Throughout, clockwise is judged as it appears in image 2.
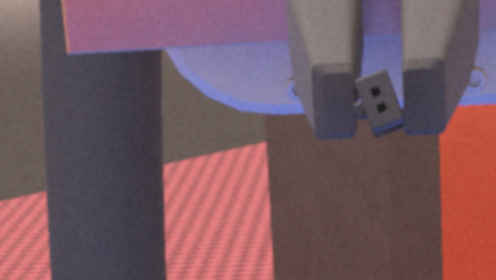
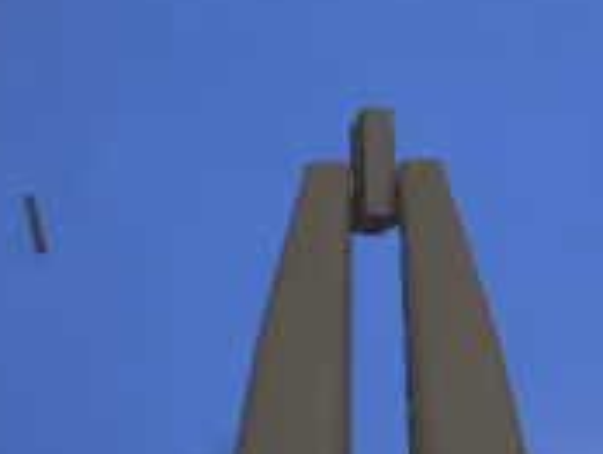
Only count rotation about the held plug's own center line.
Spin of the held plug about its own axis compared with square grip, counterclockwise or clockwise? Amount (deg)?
Clockwise, 19 degrees

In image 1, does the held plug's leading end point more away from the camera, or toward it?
Toward
